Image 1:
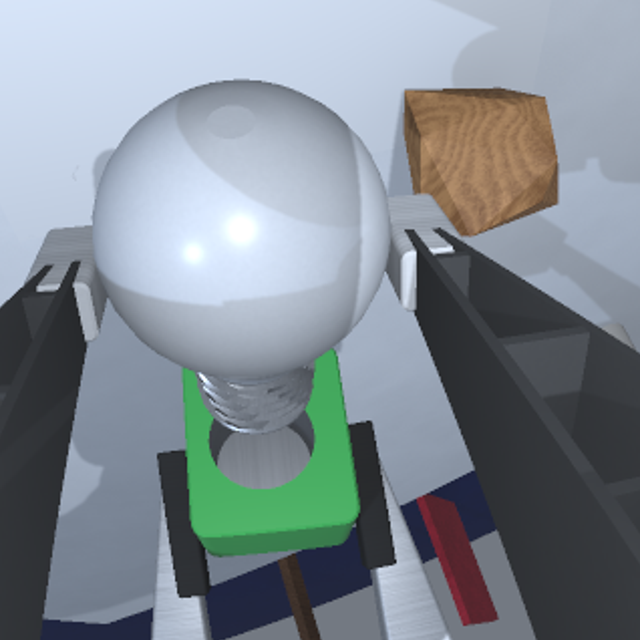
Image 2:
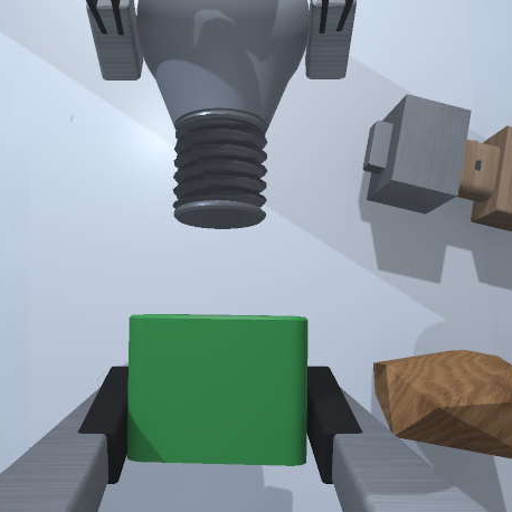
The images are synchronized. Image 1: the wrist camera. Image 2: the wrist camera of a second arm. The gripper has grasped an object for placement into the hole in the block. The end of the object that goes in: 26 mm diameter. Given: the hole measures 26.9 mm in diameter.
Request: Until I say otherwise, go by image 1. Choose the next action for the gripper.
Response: Tilt the object's tail end 5° to the near side, pivoting on its leading end. Move the object 4.4 mm to the near side. Then slide it straight in.

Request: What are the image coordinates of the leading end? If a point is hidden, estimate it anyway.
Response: (256, 385)

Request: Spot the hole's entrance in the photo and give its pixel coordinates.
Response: (261, 438)

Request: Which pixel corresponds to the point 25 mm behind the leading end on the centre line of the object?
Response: (251, 327)

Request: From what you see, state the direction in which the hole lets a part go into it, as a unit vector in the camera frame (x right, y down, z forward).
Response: [0.03, 0.56, 0.83]

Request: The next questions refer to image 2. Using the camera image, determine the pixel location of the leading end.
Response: (219, 219)

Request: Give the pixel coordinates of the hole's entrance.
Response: (216, 315)

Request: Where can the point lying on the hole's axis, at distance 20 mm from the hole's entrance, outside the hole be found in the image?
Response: (217, 239)

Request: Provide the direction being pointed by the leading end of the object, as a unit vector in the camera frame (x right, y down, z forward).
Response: [-0.02, 0.99, -0.11]

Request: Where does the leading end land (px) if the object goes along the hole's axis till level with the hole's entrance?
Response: (218, 315)

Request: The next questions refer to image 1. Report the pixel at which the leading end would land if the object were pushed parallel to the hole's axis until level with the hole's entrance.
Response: (260, 422)
